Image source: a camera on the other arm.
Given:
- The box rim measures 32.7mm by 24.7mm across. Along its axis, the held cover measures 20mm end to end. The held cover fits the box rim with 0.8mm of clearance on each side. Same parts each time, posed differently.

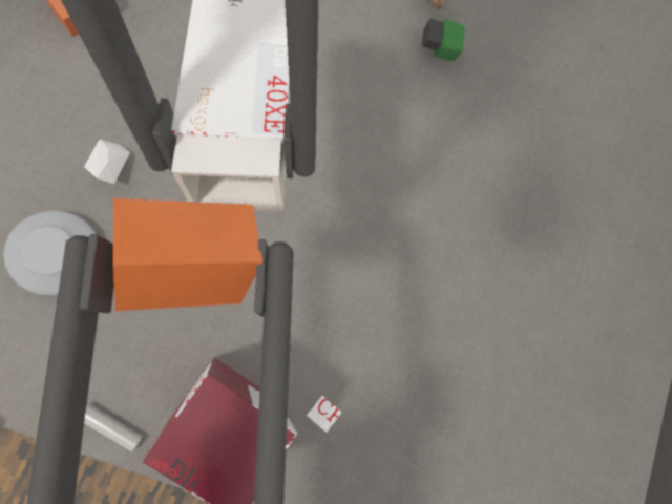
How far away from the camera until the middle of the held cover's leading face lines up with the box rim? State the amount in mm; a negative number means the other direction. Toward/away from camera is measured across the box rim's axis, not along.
5
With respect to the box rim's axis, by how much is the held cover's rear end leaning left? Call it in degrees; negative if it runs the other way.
-11
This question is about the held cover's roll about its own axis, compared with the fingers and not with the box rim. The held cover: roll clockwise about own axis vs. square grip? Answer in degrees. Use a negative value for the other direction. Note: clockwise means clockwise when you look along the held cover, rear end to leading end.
20
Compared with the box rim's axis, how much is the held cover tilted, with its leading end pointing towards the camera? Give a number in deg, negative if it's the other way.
-10
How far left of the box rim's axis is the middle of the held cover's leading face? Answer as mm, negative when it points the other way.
14
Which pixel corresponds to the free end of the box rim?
(231, 193)

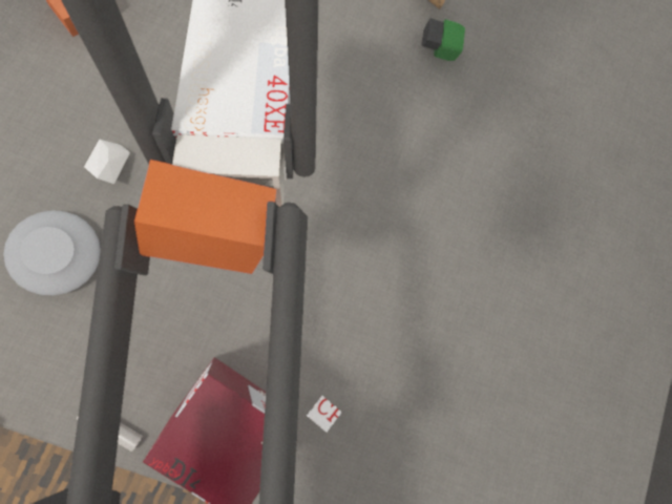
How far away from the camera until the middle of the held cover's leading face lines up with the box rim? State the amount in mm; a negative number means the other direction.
1
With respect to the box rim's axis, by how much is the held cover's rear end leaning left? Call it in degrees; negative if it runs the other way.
3
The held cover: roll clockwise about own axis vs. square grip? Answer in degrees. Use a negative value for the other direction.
30
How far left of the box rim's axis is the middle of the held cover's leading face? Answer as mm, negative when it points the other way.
6
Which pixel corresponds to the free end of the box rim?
(231, 193)

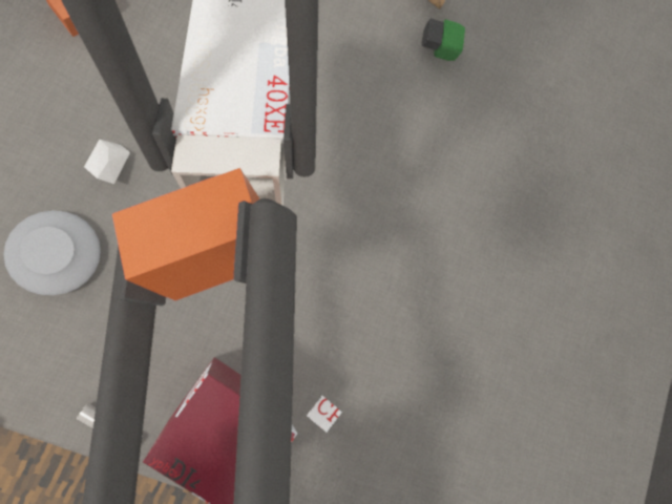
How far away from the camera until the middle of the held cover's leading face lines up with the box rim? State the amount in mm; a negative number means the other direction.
9
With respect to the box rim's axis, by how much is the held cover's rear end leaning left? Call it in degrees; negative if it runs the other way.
-19
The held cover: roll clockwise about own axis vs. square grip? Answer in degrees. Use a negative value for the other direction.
29
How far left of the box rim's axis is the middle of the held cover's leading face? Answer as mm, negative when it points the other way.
10
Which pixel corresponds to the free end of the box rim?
(231, 193)

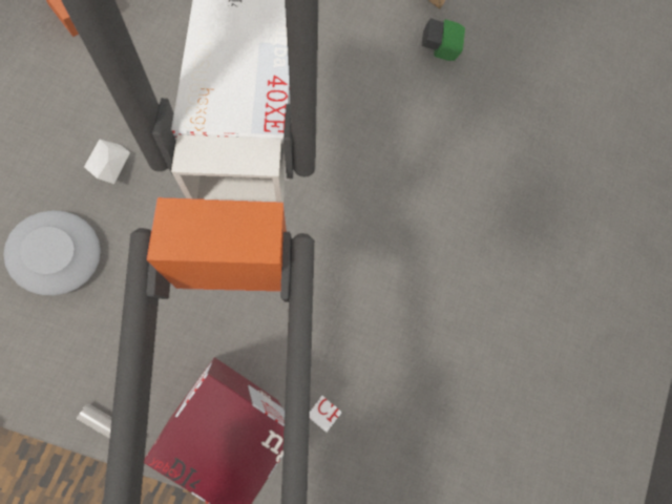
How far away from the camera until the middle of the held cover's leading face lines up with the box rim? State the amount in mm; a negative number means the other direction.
0
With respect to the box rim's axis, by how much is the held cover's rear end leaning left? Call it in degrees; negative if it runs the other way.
0
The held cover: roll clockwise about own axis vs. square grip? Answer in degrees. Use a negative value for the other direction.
0
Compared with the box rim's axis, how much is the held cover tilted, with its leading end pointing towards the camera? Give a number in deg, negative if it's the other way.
0
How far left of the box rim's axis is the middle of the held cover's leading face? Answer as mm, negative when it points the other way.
0
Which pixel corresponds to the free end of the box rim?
(231, 193)

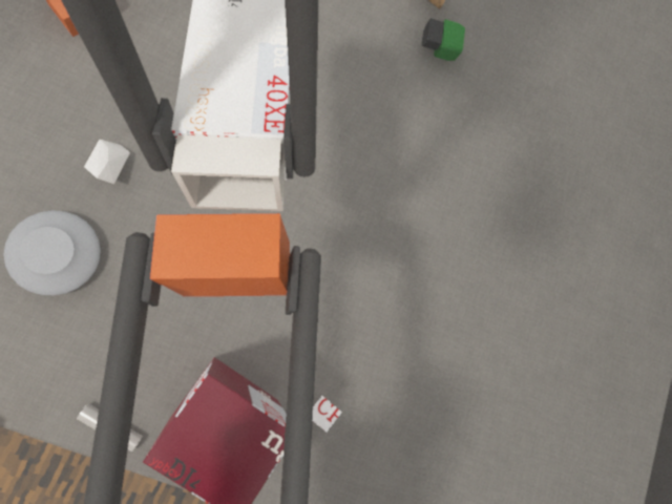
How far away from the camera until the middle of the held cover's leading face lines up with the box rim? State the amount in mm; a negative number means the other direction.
-2
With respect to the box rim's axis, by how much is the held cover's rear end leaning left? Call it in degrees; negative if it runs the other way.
-3
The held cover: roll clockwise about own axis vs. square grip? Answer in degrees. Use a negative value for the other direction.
-12
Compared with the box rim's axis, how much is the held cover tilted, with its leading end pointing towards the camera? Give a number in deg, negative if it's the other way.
4
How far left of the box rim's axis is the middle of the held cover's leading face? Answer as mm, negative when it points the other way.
-1
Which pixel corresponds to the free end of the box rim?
(231, 193)

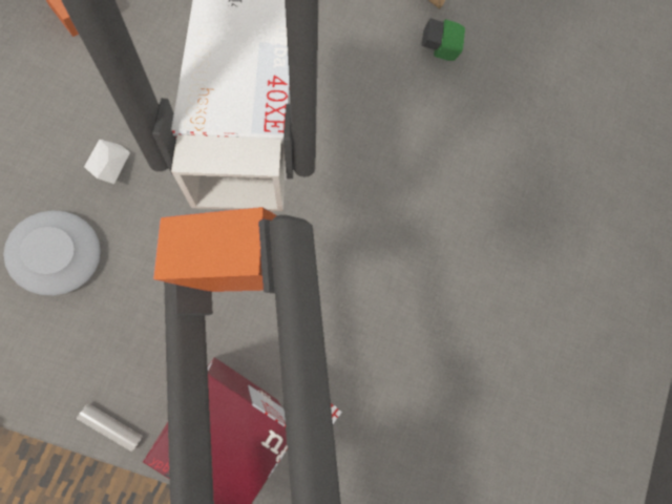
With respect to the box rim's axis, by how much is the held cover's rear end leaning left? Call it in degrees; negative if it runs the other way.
-1
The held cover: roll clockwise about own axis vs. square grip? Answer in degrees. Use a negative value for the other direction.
18
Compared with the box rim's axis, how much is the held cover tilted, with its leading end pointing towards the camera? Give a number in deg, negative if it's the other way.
8
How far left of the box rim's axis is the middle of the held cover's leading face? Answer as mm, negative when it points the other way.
-3
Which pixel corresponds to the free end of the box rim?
(231, 193)

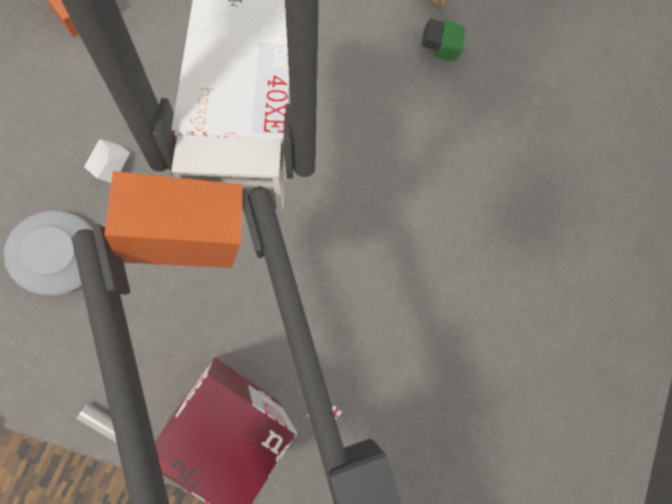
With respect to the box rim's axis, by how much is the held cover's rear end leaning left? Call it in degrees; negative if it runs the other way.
-4
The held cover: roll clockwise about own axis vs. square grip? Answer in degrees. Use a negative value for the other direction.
13
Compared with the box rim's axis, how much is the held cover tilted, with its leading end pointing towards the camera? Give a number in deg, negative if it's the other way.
3
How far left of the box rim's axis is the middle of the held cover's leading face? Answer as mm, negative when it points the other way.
16
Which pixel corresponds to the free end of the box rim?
(231, 193)
